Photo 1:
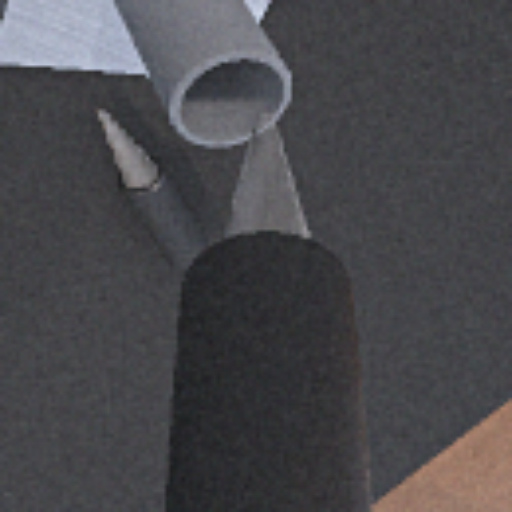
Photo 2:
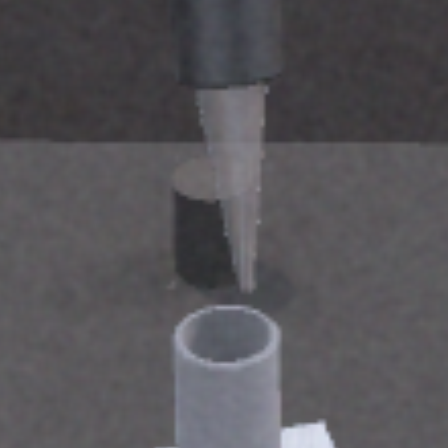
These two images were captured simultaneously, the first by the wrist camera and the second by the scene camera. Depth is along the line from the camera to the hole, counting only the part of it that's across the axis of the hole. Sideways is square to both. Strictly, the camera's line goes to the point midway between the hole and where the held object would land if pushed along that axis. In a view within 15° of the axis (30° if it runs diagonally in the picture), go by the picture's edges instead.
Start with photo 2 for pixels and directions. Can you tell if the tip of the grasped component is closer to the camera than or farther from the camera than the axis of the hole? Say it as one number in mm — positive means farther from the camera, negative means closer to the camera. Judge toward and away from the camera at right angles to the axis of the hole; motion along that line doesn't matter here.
+0.5
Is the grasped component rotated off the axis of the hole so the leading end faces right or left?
right
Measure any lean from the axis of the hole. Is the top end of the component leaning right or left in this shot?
Left.
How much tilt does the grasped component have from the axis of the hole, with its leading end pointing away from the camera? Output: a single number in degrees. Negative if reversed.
-21
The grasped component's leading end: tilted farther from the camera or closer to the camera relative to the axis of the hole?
closer
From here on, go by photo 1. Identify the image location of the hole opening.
[232, 101]
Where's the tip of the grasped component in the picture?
[265, 120]
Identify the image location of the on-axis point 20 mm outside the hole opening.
[285, 200]
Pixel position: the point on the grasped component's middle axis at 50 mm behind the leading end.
[267, 412]
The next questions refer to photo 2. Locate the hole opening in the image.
[226, 335]
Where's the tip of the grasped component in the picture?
[246, 289]
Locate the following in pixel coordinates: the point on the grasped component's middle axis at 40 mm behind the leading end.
[226, 37]
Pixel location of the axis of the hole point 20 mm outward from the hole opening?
[224, 228]
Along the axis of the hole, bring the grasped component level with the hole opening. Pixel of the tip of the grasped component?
[246, 332]
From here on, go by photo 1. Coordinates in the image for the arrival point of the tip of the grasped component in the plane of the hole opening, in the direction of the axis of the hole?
[243, 83]
